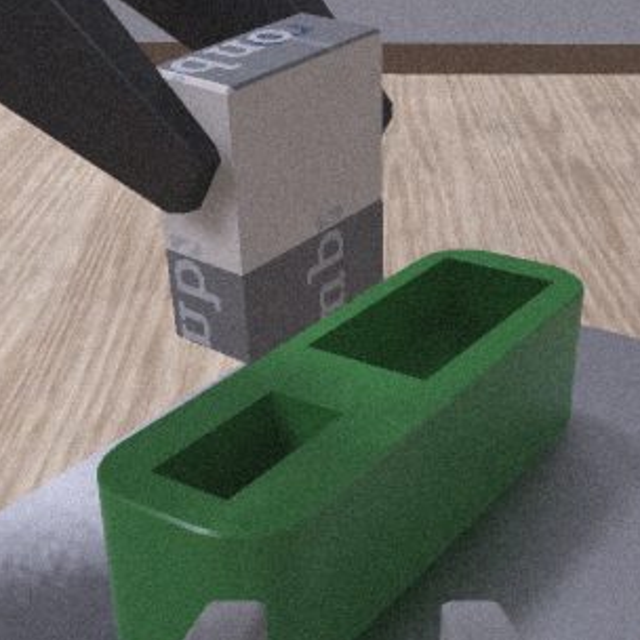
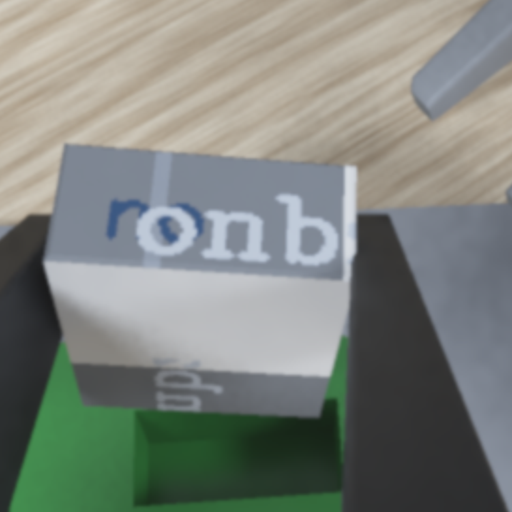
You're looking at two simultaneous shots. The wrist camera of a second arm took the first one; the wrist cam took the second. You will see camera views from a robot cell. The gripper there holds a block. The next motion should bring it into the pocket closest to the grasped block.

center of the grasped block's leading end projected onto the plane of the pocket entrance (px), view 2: (218,420)
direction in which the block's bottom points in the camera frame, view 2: [-0.14, 0.48, 0.87]
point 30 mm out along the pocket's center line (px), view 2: (225,380)
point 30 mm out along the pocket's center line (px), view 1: (243,269)
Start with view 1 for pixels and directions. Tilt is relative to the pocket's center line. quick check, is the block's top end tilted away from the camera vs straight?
no
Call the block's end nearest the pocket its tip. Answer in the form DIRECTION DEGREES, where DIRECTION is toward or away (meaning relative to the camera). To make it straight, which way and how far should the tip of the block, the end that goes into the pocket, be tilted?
toward 4.9
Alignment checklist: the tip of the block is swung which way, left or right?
right
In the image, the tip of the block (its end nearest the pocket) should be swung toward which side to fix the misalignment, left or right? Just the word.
left
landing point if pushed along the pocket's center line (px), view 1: (287,442)
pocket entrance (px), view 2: (238,450)
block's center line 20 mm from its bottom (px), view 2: (207,296)
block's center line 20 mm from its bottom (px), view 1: (275,186)
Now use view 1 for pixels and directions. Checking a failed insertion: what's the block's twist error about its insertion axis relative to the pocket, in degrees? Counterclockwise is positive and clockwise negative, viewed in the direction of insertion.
-5.0°
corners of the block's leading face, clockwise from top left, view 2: (99,313), (317,326), (315,415), (87,404)
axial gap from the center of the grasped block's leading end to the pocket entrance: 2.36 cm
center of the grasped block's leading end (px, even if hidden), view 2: (206,363)
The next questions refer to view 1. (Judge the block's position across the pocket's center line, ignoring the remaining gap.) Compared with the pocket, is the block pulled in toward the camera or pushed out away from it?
Pulled in
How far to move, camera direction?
0.8 mm away from the camera.
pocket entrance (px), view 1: (251,441)
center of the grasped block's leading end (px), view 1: (283,309)
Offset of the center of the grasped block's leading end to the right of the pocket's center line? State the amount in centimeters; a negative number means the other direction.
0.59
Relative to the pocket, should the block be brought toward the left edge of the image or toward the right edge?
It should be brought toward the left edge.
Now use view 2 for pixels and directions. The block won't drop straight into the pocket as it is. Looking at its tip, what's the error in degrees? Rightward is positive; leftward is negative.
-5.1°
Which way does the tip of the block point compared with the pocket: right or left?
Left
